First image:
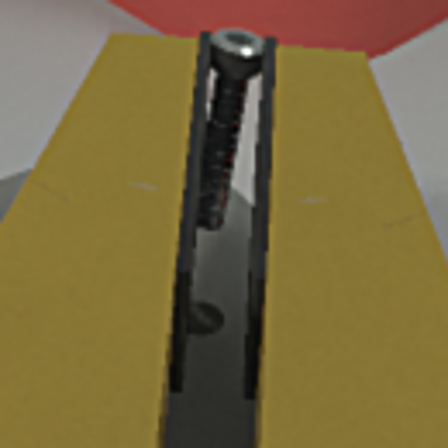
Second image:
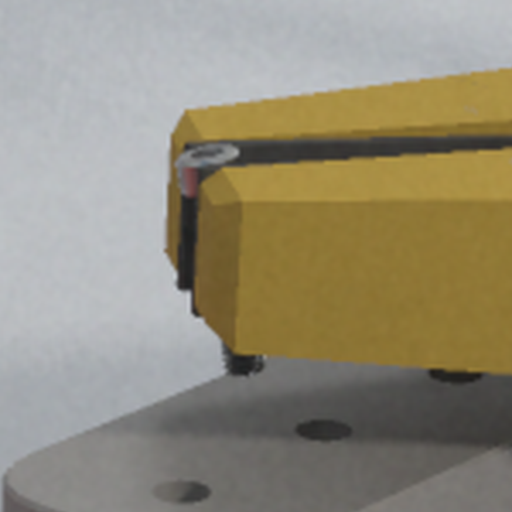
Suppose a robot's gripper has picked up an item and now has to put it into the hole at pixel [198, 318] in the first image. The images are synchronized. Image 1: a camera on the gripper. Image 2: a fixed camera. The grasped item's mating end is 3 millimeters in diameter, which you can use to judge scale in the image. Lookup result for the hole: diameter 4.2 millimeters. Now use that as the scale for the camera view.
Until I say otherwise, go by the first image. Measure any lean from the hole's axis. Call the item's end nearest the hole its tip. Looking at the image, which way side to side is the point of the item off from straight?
Left
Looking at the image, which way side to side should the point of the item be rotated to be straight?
Right
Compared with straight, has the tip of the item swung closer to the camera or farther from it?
closer
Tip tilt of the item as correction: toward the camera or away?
As correction, the tip should be tilted 10° away from the camera.
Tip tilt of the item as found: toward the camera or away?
As found, the tip is tilted 10° toward the camera.
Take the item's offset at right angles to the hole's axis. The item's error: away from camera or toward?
Away from the camera.
